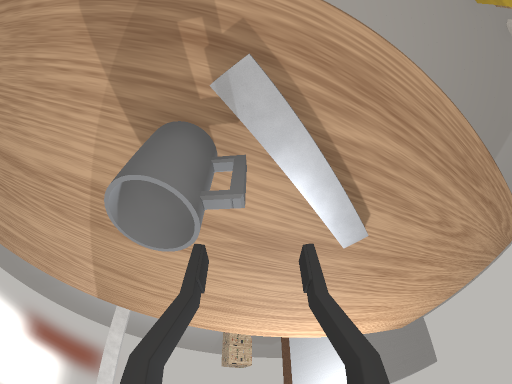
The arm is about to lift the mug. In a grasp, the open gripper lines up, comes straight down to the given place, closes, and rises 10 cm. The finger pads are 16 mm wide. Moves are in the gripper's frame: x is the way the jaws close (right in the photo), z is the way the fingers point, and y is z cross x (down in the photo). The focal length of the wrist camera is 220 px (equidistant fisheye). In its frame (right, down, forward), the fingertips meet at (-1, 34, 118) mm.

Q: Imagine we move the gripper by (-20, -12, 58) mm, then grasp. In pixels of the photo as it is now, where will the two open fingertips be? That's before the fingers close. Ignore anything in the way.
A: (190, 177) and (261, 176)

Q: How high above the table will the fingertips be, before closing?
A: 49 mm

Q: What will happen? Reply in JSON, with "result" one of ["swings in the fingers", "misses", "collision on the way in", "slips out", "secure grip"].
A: {"result": "secure grip"}
